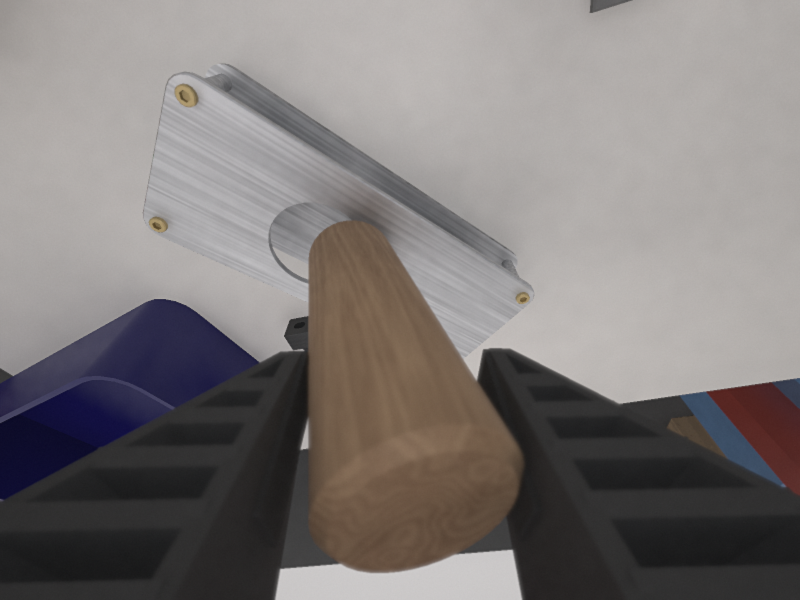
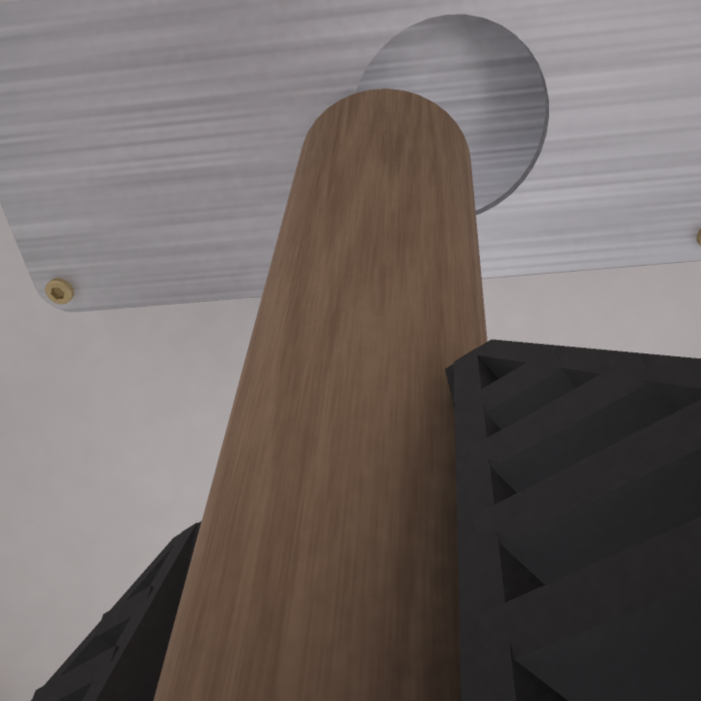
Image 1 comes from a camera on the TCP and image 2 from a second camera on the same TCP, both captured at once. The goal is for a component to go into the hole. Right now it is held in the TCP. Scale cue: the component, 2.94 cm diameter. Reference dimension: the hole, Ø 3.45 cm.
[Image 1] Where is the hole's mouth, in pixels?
[317, 248]
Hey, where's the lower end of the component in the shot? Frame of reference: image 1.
[351, 259]
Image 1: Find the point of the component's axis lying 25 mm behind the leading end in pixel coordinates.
[360, 291]
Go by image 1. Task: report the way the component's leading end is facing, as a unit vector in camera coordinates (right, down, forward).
[-0.23, -0.47, 0.85]
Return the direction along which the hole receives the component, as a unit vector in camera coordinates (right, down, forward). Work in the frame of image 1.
[-0.01, -0.64, 0.77]
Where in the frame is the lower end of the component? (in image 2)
[384, 166]
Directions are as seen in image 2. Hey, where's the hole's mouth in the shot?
[448, 126]
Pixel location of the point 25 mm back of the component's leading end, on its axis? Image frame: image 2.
[377, 258]
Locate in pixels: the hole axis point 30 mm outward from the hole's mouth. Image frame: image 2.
[474, 173]
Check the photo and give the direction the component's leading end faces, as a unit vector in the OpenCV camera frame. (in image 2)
[0.08, -0.74, 0.67]
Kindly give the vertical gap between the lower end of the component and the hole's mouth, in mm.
4.0 mm
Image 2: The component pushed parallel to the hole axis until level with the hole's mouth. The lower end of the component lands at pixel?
[384, 160]
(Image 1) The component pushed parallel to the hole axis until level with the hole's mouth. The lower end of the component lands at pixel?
[352, 253]
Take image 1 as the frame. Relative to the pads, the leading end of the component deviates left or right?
Left
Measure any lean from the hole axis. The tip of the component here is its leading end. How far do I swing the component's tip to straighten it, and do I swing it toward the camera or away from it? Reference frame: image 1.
14°, toward the camera
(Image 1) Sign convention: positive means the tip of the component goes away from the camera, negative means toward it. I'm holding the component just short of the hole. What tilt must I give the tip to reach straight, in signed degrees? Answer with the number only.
-14
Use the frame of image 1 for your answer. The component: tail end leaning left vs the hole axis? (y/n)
No
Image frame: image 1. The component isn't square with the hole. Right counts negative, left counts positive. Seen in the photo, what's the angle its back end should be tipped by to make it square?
9°
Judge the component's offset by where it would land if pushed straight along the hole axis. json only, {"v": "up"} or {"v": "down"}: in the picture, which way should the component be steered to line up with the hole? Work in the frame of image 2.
{"v": "up"}
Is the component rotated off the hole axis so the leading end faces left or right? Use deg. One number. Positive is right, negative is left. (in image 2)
3
